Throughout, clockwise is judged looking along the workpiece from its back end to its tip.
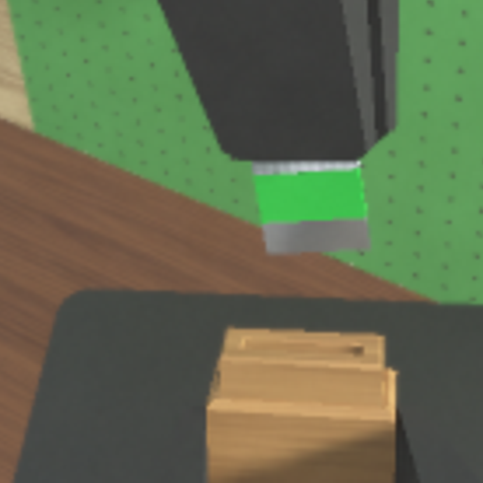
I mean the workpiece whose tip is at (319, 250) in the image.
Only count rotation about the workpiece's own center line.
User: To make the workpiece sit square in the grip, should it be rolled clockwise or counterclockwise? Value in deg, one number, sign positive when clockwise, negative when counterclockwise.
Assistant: 16

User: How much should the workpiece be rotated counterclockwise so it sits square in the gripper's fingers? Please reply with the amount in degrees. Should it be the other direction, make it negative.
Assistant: -16
